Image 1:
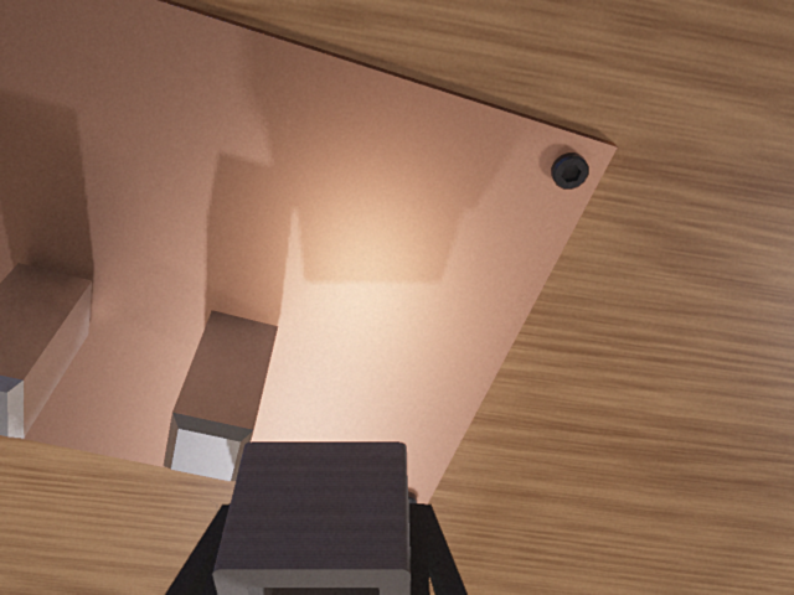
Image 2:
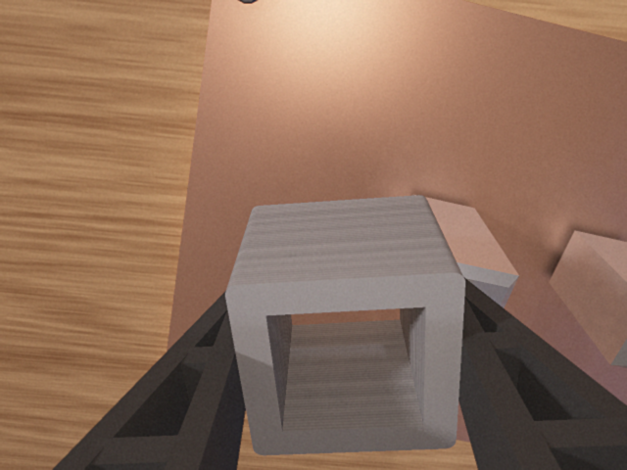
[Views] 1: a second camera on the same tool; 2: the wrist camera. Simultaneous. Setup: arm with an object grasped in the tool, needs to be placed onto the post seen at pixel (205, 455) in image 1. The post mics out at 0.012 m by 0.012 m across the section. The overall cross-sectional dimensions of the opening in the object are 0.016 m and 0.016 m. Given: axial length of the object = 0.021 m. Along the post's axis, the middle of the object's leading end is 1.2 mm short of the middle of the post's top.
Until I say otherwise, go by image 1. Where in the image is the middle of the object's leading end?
(329, 493)

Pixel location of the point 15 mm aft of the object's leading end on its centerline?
(321, 583)

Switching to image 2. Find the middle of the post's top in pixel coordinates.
(468, 306)

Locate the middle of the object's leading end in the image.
(342, 276)

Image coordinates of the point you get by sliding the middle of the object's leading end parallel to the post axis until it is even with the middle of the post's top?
(342, 272)

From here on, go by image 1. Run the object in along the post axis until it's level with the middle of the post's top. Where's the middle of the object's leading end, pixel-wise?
(330, 487)

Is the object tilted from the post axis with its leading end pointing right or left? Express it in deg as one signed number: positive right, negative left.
0

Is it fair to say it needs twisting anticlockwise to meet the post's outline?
No

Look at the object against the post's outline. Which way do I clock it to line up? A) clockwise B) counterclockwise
A

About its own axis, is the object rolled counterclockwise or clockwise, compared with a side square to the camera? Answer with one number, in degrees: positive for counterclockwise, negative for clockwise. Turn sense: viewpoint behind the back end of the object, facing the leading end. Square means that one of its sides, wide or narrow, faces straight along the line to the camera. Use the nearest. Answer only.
+7

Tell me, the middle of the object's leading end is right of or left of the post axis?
right

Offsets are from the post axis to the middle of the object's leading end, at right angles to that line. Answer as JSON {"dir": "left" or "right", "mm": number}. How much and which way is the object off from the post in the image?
{"dir": "right", "mm": 19}

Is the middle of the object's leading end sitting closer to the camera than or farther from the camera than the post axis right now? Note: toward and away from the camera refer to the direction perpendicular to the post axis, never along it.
farther

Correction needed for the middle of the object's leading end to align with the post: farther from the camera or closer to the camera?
closer

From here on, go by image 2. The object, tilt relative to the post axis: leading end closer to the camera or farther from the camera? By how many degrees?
0 degrees
